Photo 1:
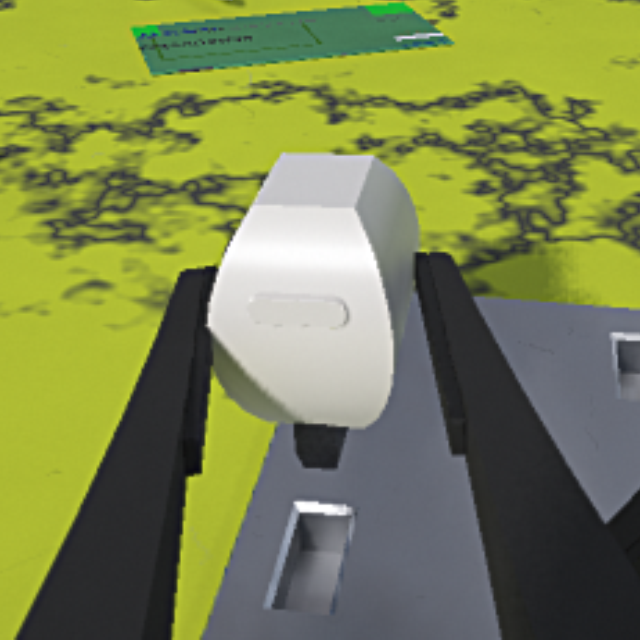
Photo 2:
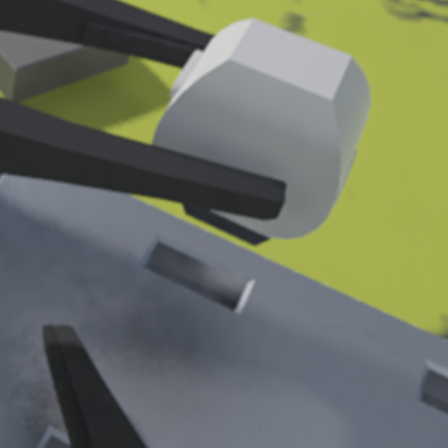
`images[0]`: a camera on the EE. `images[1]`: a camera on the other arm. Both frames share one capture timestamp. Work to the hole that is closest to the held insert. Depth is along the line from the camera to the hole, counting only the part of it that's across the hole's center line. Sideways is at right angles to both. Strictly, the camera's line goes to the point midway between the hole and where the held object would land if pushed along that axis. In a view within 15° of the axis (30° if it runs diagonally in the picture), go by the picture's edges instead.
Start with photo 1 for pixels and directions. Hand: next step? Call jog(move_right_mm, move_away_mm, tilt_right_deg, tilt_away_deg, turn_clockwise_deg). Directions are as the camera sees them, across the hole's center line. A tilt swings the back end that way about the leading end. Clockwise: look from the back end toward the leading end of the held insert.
jog(-2.4, -0.8, 2, 0, 0)
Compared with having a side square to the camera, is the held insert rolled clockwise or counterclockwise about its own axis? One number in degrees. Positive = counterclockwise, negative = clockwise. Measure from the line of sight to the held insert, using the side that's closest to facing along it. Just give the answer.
-12
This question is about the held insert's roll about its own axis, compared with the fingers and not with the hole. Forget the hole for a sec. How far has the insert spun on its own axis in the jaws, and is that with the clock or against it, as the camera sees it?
13 degrees with the clock
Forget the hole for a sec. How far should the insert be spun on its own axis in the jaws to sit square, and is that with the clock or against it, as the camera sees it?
13 degrees against the clock
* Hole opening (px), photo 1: (313, 554)
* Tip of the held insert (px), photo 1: (329, 437)
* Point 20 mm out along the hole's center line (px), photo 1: (311, 430)
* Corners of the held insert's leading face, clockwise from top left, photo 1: (322, 407), (353, 409), (336, 469), (304, 467)
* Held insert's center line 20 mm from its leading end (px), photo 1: (322, 306)
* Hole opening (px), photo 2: (196, 272)
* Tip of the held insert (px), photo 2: (223, 222)
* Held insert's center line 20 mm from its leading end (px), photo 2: (255, 143)
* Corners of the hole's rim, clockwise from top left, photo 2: (158, 237), (249, 280), (237, 309), (144, 264)
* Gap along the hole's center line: 18.3 mm
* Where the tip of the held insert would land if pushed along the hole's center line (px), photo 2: (198, 283)
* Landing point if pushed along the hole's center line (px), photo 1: (330, 550)
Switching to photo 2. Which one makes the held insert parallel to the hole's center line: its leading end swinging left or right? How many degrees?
0°
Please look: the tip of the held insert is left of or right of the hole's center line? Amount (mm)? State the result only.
1.1 mm right
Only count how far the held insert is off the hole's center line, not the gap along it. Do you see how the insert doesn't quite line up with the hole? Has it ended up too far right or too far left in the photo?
It's ended up too far right.
